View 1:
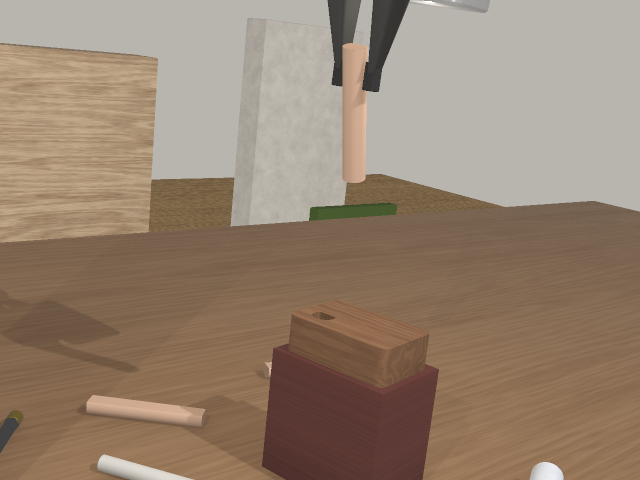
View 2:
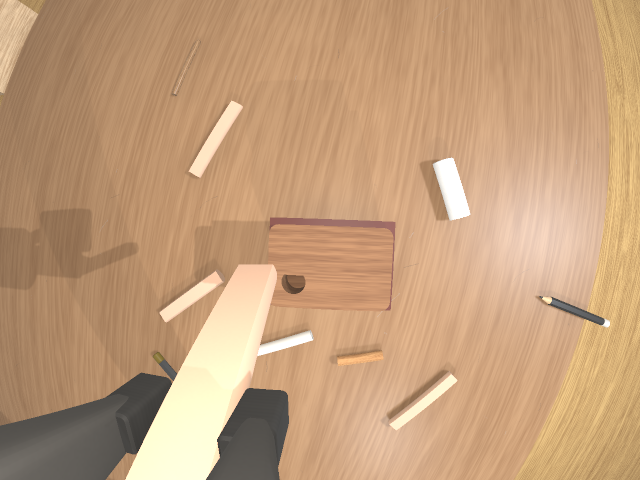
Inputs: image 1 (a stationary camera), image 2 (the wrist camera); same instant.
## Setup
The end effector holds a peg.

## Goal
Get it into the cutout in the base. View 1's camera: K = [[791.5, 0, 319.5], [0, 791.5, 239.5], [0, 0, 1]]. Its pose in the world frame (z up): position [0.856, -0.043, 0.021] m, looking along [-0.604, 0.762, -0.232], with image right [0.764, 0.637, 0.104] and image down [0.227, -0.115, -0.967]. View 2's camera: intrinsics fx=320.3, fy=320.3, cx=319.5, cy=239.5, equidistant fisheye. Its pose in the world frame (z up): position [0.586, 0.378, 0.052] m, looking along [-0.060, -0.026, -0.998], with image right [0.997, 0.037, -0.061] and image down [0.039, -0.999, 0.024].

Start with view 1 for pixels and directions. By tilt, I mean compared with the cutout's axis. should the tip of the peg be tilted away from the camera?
no
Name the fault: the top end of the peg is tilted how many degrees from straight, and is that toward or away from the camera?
16 degrees toward the camera
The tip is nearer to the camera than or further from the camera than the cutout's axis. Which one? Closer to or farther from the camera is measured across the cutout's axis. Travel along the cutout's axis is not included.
Further
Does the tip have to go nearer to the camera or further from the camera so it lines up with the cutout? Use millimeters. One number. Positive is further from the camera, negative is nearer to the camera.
-13.3
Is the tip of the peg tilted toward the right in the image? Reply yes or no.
yes
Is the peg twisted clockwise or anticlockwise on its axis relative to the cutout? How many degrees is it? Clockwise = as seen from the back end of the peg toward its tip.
Anticlockwise, 2°
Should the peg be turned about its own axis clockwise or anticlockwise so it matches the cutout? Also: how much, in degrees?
Clockwise, 2°
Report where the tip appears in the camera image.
[354, 178]
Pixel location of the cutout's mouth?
[323, 315]
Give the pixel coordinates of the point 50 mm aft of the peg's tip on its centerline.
[354, 103]
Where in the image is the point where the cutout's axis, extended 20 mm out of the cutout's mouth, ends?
[327, 286]
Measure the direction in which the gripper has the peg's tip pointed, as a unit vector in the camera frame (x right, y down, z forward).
[0.01, 0.88, 0.48]
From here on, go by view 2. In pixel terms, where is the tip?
[256, 275]
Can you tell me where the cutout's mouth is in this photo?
[293, 282]
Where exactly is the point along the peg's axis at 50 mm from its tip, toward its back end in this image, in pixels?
[218, 368]
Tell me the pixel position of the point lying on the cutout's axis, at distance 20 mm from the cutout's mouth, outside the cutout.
[288, 287]
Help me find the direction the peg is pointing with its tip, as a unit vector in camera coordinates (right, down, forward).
[-0.01, -0.30, 0.95]
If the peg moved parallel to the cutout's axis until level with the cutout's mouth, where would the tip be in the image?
[293, 256]
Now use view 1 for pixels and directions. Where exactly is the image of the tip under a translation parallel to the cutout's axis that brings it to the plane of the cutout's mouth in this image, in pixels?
[338, 311]
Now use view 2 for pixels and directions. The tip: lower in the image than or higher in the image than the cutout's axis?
Higher
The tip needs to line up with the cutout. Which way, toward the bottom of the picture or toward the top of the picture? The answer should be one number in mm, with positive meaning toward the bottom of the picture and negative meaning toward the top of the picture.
16.3
